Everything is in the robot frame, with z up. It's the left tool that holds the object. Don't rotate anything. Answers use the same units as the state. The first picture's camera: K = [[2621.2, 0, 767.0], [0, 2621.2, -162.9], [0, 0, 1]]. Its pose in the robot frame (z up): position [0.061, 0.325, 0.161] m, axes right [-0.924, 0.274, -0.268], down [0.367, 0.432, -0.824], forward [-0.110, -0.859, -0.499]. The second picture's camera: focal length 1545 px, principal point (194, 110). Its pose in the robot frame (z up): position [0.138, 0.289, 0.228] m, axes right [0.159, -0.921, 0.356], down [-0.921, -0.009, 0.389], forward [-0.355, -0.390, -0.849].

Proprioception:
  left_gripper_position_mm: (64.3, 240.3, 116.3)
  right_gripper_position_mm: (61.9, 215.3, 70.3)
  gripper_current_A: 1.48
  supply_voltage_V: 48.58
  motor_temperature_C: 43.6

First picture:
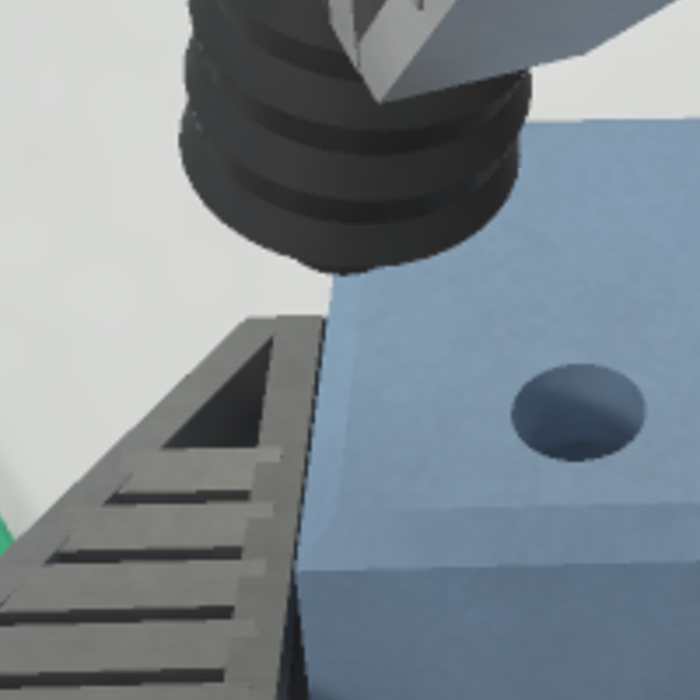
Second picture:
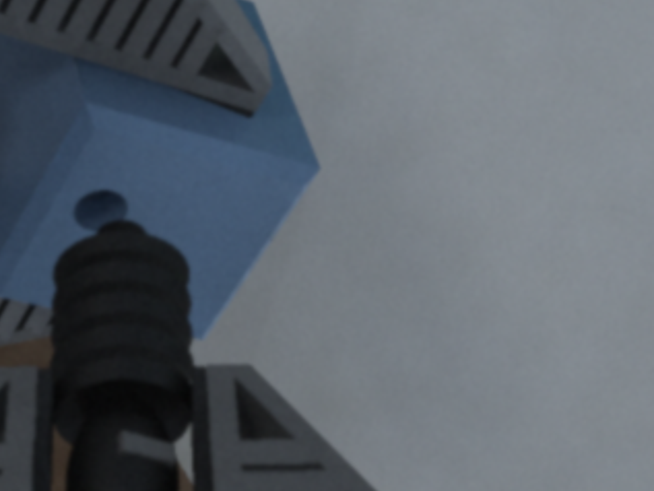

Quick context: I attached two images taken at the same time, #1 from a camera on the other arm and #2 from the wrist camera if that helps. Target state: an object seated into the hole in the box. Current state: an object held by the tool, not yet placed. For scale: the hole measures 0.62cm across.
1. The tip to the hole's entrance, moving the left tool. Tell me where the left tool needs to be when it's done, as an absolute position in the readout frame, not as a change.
(58.5, 236.1, 99.0)
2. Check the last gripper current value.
1.48 A
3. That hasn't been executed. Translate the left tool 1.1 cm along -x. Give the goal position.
(53.3, 240.3, 116.3)
